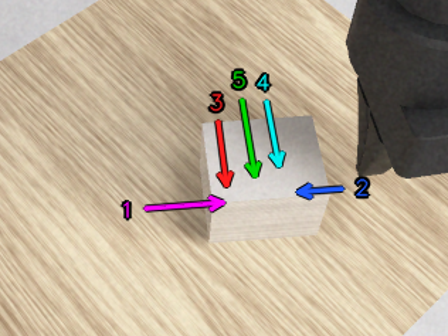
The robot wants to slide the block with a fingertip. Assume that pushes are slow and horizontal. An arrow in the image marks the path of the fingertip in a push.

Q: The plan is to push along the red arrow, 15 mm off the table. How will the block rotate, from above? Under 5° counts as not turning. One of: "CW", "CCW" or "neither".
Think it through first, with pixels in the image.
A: The push goes from (218, 121) to (226, 185).
In the image, it goes mostly down.
The center of mass is at (260, 179). Projected to the push's height, it's at (258, 189).
The push's line passes left of the center of mass.
Pushing down, left of the center of mass, turns it counterclockwise.
Answer: CCW
